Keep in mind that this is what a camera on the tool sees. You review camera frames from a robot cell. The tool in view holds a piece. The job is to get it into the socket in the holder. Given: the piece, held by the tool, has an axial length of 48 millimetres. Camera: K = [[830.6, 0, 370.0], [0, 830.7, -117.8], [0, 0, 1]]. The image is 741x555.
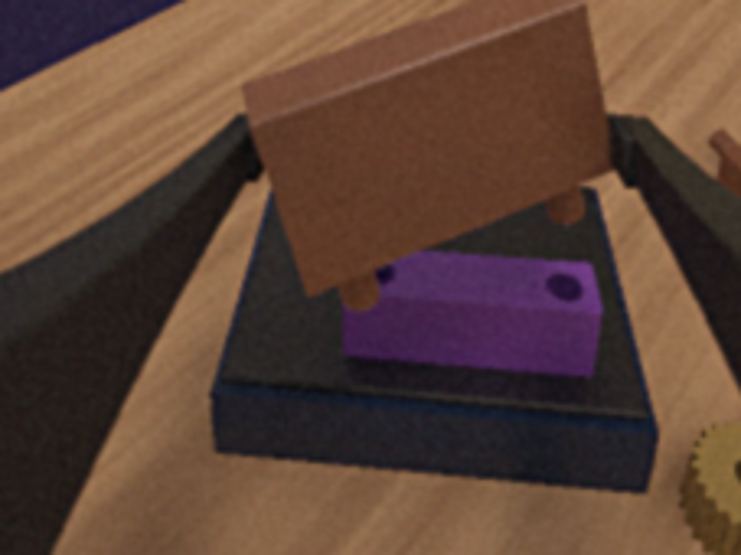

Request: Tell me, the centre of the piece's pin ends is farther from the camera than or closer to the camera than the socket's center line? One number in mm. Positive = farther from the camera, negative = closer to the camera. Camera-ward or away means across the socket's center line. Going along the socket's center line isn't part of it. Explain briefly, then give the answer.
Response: Leading end at (467, 255), socket at (470, 277)
Gap along the axis ≈ 28.0 mm
Pushed straight in, it lands at (459, 363)
Its miss has a component of 86.0 px closer to the camera
Scale that way ≈ 3.71 px/mm
Offset = 86.0 / 3.71 = 23.2 mm
Final answer: -23.2

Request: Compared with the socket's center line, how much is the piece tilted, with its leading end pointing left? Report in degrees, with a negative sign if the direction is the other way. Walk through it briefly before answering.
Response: Leading end at (467, 255)
30 mm back along its center line: (433, 126)
If it were straight, that would be at (476, 124)
The difference has a component of 42.7 px left
At about 5.48 px/mm, that's 42.7 / 5.48 = 7.8 mm
Its tail end leans asin(7.8 / 30) = 15° that way, so its leading end points right
Final answer: -15

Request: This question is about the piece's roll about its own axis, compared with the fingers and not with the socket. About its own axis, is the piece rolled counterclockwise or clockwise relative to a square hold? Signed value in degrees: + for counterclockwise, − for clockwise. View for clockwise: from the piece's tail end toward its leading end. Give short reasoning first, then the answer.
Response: Across its leading end, its midline runs from (345, 305) to (582, 207)
Square in the fingers, that would run from (343, 272) to (597, 237)
So it's rolled about 20° counterclockwise
Final answer: +20

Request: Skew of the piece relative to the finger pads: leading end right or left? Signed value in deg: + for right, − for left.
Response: +11

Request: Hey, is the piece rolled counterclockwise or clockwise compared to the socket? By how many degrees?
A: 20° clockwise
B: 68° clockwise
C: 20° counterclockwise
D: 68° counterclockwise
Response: C

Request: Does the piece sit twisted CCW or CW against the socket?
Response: It sits twisted 20° CCW.

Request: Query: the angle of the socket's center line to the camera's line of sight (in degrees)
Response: 46°

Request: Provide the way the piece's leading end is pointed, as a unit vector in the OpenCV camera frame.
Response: [0.24, 0.92, 0.30]

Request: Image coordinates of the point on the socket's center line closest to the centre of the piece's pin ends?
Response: (477, 178)
